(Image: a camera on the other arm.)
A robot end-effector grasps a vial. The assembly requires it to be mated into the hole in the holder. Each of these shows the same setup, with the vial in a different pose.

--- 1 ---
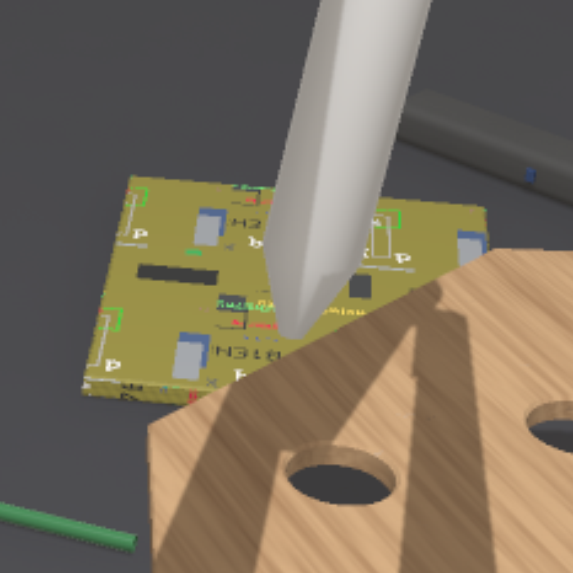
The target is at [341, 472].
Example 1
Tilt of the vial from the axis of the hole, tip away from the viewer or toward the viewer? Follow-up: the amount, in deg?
10° toward

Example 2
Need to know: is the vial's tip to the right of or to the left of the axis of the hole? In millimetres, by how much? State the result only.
9.3 mm left
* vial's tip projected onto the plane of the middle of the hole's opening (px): [274, 466]
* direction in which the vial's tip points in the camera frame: [-0.16, 0.89, 0.43]

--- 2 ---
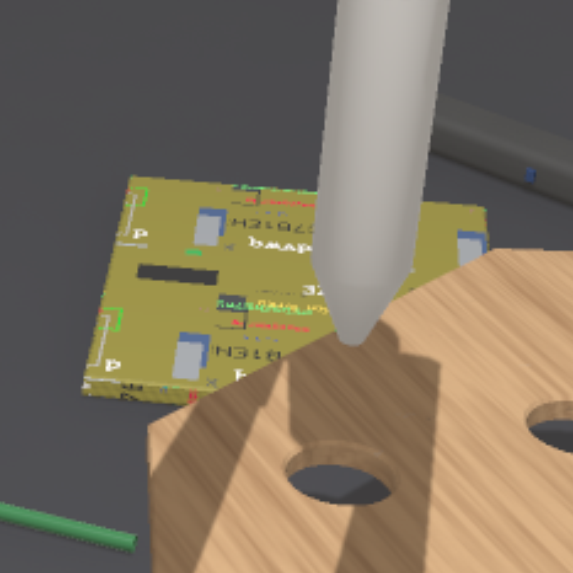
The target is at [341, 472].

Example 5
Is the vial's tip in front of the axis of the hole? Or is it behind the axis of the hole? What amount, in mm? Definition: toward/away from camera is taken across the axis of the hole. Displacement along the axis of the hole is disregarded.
1.7 mm behind

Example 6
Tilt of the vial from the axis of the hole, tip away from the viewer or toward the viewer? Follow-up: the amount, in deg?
1° away

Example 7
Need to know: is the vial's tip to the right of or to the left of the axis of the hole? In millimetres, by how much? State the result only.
1.2 mm left
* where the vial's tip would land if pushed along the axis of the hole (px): [333, 464]
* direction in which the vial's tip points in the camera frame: [0.01, 0.82, 0.57]

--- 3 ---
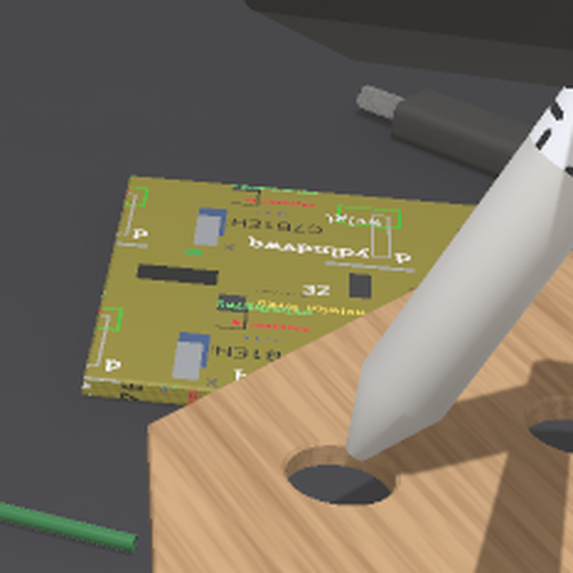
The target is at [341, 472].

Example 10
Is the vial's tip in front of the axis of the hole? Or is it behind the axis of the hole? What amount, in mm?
4.1 mm behind

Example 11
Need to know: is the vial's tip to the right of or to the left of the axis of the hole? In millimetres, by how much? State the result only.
1.6 mm right
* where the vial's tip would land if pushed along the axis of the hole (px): [354, 457]
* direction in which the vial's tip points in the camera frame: [-0.44, 0.73, 0.52]

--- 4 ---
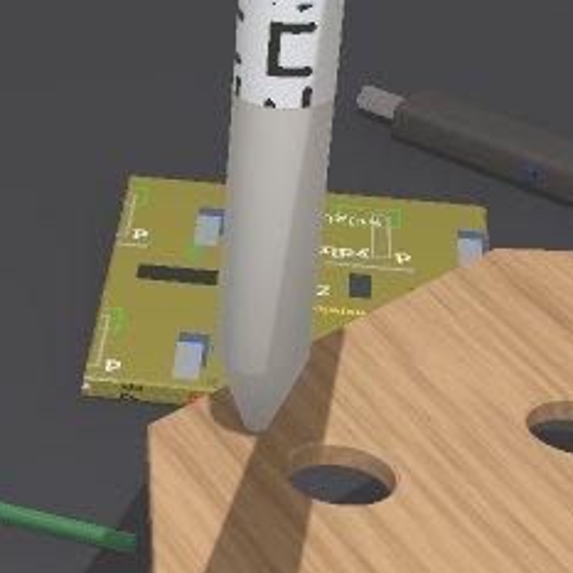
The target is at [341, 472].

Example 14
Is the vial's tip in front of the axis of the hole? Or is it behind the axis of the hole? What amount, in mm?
9.0 mm behind

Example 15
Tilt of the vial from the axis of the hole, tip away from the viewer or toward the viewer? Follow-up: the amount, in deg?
3° toward

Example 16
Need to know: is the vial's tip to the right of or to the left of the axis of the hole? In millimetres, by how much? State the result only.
12.7 mm left
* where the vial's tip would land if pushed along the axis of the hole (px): [256, 426]
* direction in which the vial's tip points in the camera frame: [0.01, 0.86, 0.51]

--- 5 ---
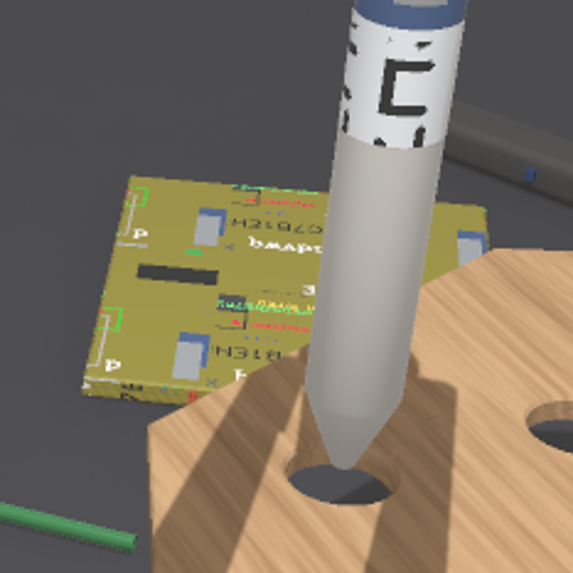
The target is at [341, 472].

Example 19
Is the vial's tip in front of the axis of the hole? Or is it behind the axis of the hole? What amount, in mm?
0.0 mm

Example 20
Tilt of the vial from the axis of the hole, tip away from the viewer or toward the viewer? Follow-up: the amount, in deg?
0°

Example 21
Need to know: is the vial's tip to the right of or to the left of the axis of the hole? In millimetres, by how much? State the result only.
0.0 mm
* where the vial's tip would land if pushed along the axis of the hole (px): [341, 472]
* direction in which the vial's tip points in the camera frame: [-0.01, 0.83, 0.56]

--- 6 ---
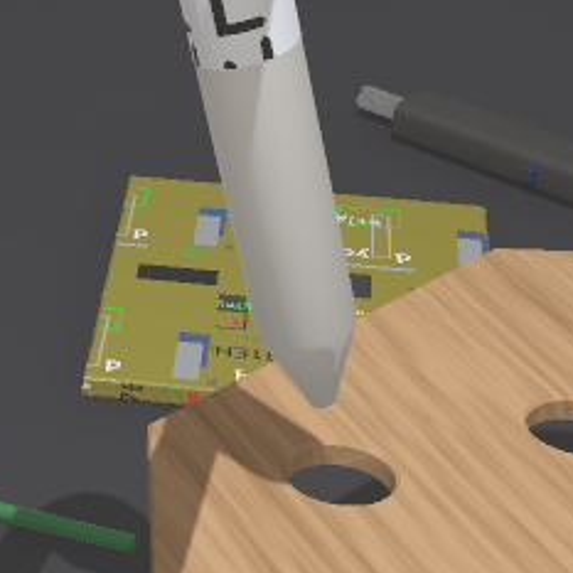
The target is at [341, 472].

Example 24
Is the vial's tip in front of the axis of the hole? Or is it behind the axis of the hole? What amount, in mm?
5.0 mm in front

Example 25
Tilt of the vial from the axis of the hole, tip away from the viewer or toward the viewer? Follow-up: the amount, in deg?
0°

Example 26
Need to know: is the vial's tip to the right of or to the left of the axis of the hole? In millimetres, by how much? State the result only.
3.7 mm left
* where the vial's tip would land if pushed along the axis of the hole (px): [311, 487]
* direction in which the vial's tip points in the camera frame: [0.27, 0.84, 0.47]

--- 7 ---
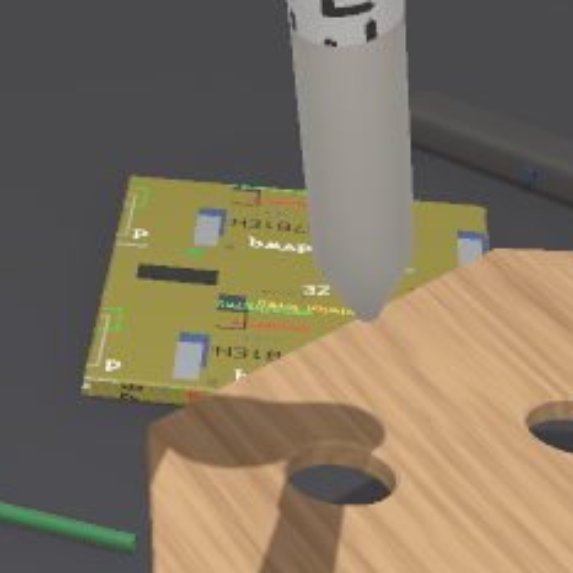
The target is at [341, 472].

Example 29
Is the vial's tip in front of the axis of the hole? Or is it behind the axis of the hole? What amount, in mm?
5.5 mm behind

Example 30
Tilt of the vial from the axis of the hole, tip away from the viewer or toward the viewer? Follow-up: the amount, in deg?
18° away

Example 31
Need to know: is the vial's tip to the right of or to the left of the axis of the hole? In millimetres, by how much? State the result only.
0.4 mm right
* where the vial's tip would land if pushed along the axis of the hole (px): [347, 451]
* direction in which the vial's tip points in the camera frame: [0.21, 0.64, 0.74]

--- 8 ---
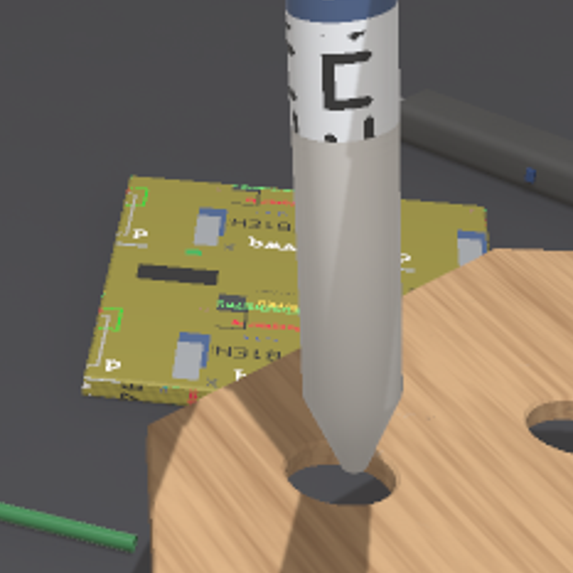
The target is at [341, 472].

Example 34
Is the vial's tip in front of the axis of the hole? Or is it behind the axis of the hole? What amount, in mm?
2.8 mm in front

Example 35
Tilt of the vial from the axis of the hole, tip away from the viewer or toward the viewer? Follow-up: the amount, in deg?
1° toward

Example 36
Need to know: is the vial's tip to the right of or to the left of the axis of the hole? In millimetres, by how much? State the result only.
1.7 mm right
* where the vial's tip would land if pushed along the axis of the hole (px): [351, 484]
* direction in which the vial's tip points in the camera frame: [0.13, 0.85, 0.51]
